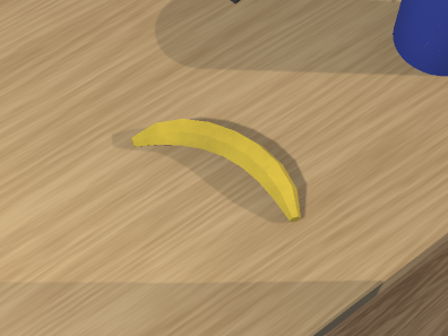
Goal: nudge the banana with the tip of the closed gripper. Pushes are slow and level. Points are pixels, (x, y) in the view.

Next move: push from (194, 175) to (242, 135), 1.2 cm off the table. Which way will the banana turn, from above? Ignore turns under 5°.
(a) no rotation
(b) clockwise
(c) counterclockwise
b
